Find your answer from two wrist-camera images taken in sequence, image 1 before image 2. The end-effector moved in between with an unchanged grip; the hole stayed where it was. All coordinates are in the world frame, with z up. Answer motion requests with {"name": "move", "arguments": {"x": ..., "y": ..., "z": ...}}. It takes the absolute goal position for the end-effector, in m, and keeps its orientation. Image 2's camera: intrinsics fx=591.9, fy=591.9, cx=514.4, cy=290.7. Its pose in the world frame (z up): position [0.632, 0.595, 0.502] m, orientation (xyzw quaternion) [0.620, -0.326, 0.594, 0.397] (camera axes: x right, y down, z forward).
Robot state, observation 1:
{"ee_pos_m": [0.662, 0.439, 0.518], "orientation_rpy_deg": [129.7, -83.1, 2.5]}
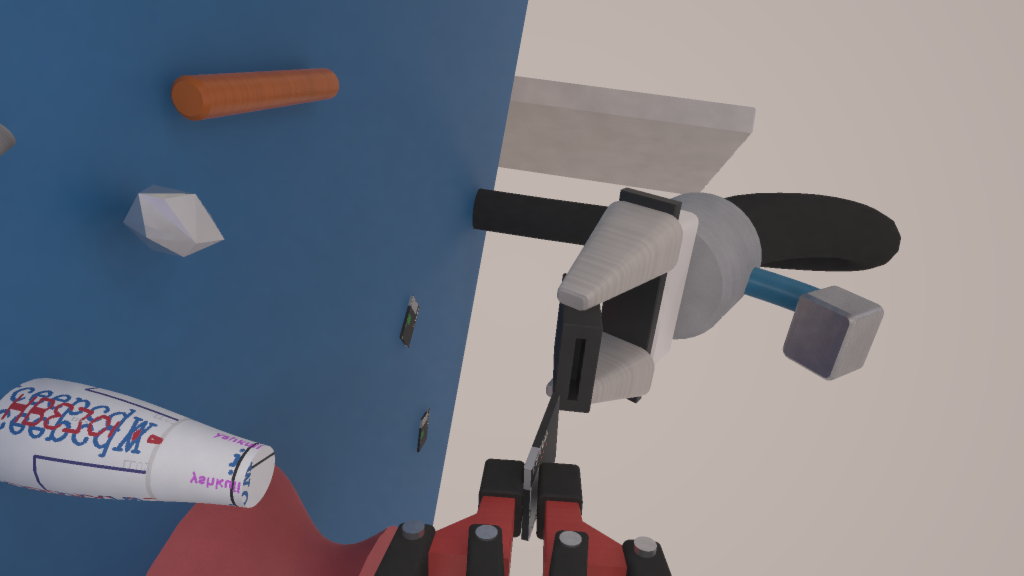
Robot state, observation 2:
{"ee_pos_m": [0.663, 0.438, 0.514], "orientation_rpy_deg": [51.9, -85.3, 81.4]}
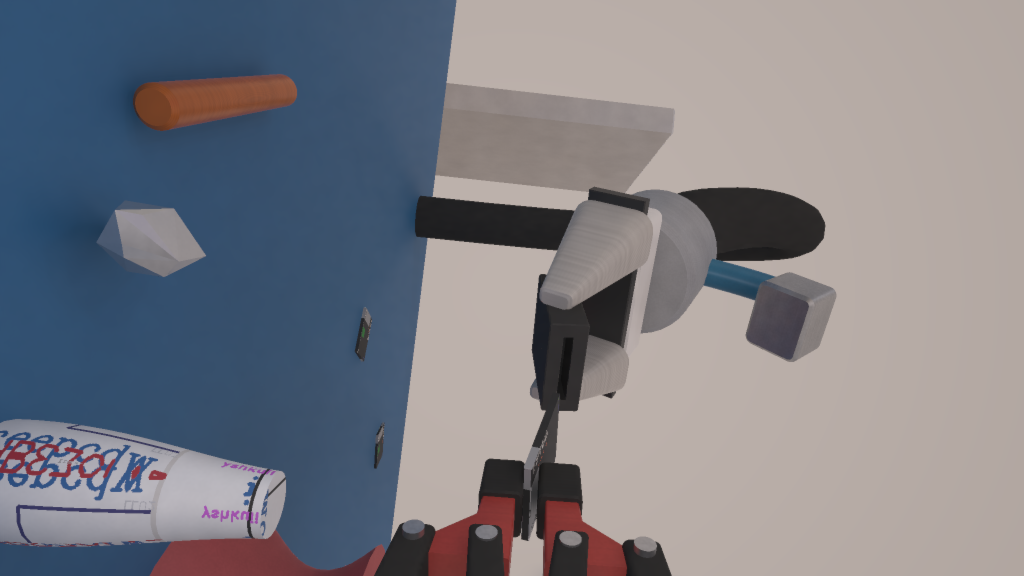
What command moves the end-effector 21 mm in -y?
{"name": "move", "arguments": {"x": 0.663, "y": 0.417, "z": 0.514}}
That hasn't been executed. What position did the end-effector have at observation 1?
[0.662, 0.439, 0.518]
